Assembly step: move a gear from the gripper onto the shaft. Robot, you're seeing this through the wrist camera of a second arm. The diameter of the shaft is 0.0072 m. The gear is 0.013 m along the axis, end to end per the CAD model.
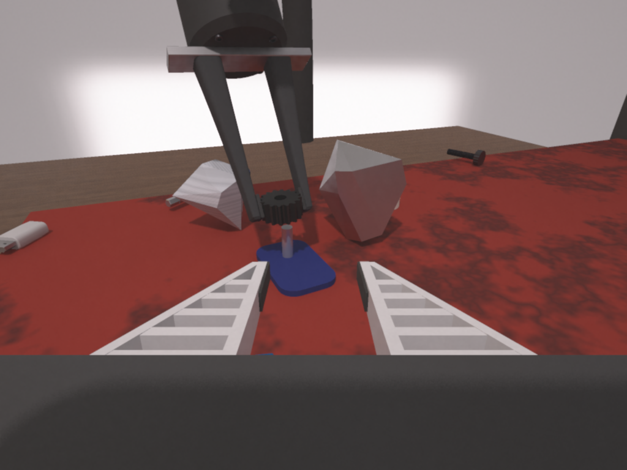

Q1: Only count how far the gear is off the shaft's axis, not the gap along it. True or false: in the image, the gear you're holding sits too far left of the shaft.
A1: True

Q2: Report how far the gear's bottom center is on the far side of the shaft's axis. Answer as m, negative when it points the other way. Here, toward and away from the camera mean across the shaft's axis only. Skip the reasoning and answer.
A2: 0.001

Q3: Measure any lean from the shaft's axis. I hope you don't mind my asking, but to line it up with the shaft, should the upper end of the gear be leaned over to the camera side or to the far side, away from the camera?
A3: Far side

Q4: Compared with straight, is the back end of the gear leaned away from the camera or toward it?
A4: Toward the camera

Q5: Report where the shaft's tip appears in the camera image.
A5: [286, 227]

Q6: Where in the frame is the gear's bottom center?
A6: [282, 215]

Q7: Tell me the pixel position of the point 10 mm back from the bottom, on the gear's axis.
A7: [280, 201]

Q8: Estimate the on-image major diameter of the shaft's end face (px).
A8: 11 px

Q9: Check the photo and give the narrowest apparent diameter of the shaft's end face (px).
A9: 5 px

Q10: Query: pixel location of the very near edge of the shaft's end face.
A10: [287, 229]

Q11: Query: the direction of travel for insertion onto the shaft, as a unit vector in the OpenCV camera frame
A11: [0.00, 0.89, 0.46]

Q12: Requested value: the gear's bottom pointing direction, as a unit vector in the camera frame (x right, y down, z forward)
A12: [0.04, 0.86, 0.50]

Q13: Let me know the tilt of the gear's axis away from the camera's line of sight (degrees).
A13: 63.4°

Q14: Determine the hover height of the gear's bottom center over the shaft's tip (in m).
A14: 0.008 m

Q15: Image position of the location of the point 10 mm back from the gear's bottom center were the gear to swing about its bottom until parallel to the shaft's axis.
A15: [281, 201]

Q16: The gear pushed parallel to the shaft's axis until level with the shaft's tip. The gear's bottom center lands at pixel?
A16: [282, 226]

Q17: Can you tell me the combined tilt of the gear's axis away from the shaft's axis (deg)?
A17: 4.0°
